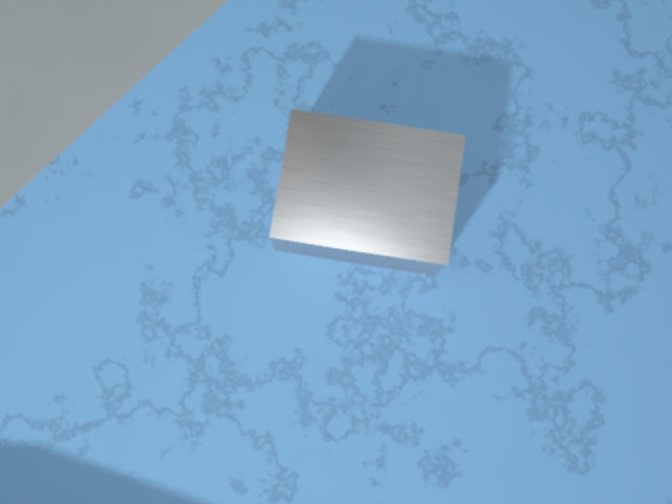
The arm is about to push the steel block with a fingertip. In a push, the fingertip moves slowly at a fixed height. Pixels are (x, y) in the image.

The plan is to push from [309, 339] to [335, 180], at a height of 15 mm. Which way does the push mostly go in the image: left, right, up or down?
up

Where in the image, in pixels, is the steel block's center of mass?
[365, 195]

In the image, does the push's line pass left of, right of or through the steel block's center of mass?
Left of it

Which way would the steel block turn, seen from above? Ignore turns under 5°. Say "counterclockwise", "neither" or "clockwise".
clockwise
